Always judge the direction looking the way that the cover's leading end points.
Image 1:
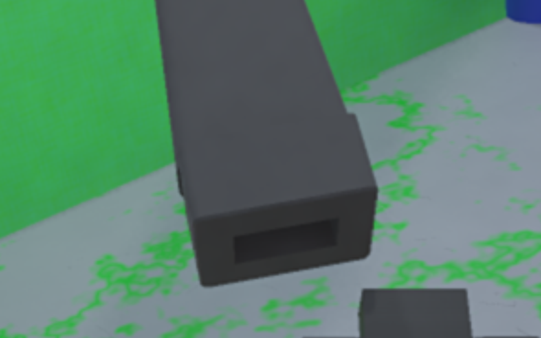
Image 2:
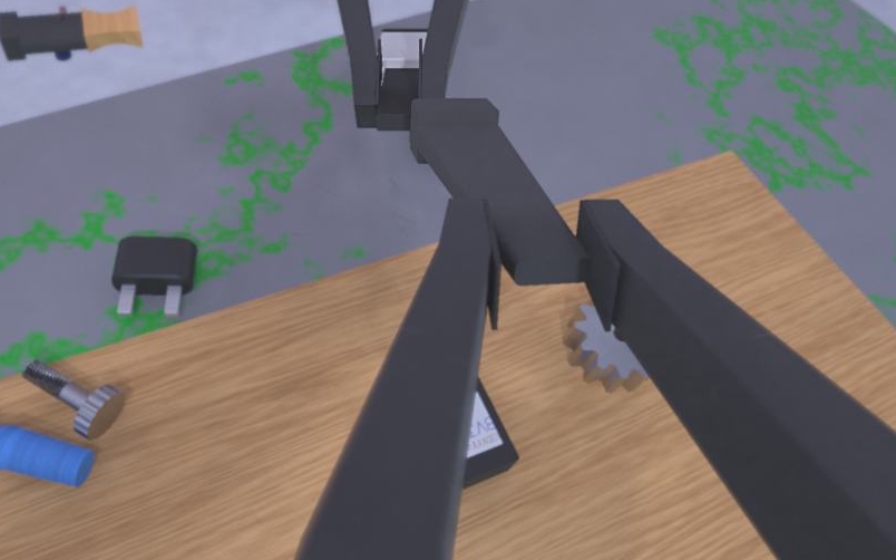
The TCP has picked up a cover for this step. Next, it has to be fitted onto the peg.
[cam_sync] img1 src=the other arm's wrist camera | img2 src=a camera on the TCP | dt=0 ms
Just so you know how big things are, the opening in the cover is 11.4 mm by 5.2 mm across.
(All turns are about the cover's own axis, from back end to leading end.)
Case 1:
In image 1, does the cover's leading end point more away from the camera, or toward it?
Toward
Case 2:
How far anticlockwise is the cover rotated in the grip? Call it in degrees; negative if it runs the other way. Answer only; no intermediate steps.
-2
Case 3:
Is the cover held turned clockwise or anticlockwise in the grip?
Clockwise
